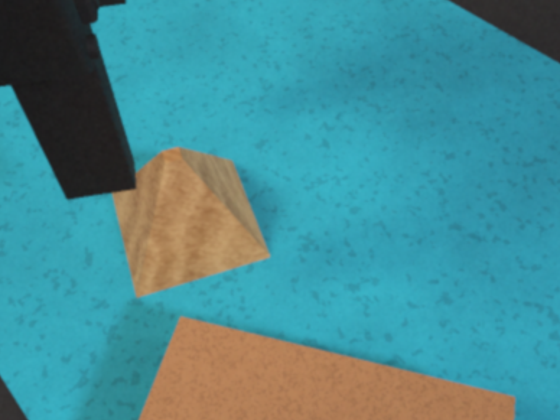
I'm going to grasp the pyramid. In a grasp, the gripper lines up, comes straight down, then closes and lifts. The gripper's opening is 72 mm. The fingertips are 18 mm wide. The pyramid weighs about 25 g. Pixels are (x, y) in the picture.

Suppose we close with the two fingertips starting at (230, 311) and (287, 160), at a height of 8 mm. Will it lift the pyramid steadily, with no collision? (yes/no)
no
